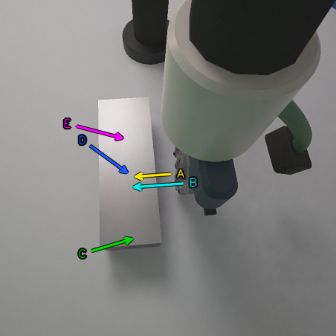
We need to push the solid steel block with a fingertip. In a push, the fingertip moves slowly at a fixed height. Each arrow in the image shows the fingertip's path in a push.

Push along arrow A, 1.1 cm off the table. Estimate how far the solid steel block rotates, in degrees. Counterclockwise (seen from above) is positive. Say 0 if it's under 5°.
0
